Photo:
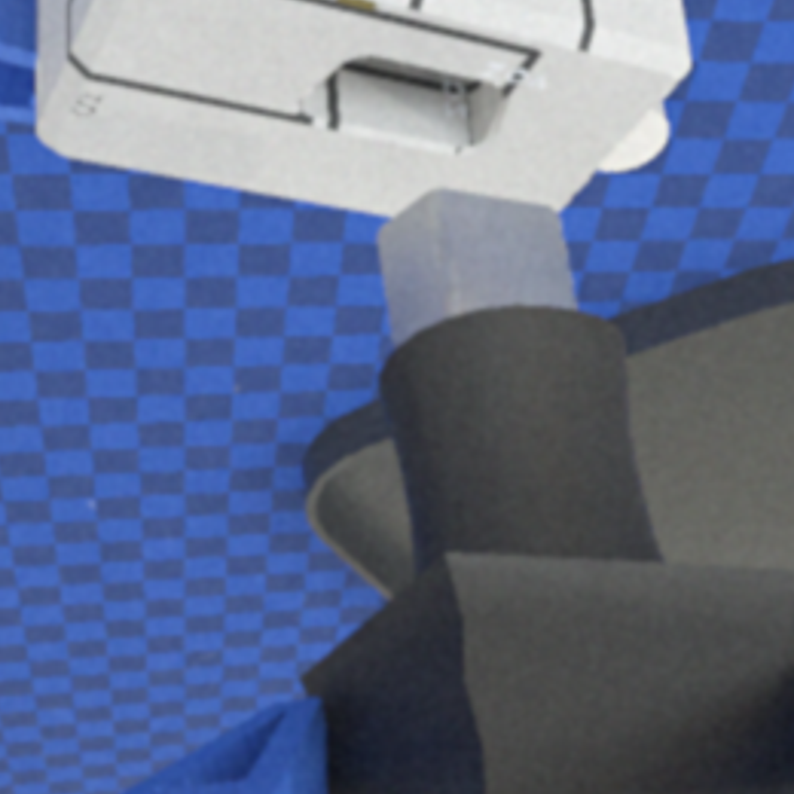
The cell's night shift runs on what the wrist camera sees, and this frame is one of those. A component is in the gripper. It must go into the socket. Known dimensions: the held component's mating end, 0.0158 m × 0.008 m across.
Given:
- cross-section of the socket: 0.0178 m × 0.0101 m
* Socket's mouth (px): (410, 106)
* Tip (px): (476, 220)
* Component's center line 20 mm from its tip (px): (512, 431)
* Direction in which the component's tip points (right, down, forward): [-0.17, -0.90, 0.39]
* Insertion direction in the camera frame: [-0.12, -0.91, 0.40]
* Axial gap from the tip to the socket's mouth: 11.8 mm
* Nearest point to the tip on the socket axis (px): (420, 222)
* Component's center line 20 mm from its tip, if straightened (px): (498, 432)
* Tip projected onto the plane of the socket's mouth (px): (463, 105)
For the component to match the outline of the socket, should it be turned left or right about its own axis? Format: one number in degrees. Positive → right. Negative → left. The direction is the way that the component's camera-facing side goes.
-2
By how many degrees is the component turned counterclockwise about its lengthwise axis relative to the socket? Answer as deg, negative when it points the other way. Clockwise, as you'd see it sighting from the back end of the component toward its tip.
-2
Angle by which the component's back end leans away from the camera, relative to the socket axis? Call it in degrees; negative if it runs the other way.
0
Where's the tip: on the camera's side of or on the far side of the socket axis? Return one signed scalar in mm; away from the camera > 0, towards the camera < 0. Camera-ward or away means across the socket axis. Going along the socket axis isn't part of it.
0.5
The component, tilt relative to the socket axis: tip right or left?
Left
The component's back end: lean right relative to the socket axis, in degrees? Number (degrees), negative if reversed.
3
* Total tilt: 3°
